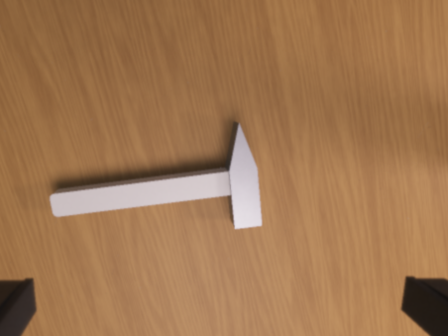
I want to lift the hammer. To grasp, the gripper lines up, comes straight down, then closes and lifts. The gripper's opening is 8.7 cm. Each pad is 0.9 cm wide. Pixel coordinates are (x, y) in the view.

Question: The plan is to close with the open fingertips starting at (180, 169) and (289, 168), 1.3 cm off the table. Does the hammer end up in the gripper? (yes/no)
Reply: yes
